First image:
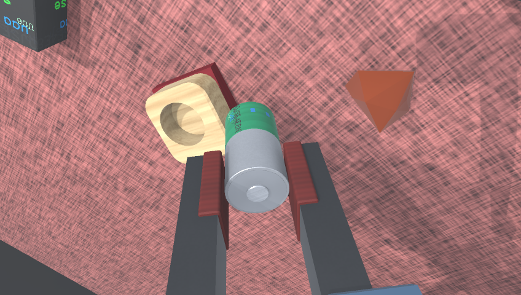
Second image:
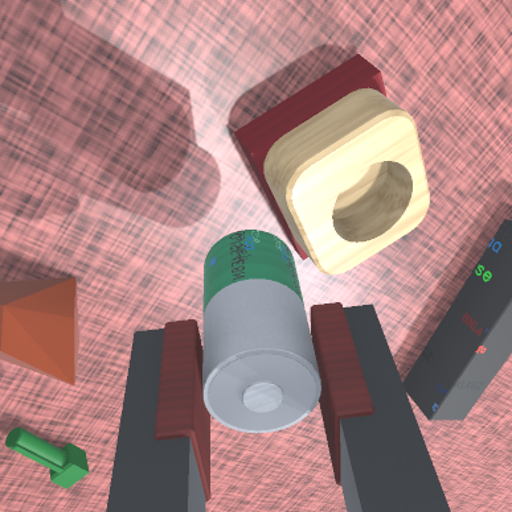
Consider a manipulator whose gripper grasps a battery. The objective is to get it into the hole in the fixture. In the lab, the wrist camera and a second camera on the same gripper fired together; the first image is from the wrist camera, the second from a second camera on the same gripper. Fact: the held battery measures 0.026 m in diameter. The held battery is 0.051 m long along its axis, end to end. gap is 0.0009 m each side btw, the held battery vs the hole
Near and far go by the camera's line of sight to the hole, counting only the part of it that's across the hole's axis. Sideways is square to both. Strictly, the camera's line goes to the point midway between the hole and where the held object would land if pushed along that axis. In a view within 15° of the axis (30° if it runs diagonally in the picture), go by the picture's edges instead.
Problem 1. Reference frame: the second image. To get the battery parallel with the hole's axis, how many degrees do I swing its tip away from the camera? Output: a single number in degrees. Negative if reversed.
-16
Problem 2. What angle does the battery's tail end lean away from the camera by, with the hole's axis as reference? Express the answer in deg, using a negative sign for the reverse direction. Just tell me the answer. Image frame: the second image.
-16
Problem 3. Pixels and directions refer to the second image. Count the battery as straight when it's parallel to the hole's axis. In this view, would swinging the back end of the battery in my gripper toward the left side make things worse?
Yes
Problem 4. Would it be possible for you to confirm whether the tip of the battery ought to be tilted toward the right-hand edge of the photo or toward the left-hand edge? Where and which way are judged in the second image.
It ought to be tilted toward the left-hand edge.
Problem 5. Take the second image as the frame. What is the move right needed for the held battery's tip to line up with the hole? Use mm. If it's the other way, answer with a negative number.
+40
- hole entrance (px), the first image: [182, 125]
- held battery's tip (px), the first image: [250, 123]
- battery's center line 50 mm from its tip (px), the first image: [257, 192]
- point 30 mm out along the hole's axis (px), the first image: [154, 152]
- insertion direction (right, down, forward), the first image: [0.25, -0.51, 0.82]
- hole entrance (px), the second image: [373, 203]
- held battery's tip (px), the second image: [249, 268]
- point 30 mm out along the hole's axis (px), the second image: [431, 260]
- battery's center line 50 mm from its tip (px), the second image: [262, 394]
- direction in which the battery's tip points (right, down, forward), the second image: [-0.08, -0.61, 0.79]
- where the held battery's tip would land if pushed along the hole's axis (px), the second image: [243, 260]
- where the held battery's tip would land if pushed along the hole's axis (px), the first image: [252, 119]
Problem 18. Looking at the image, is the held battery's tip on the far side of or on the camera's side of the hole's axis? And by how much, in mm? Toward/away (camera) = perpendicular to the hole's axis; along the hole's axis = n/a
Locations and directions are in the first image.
camera's side, 33 mm
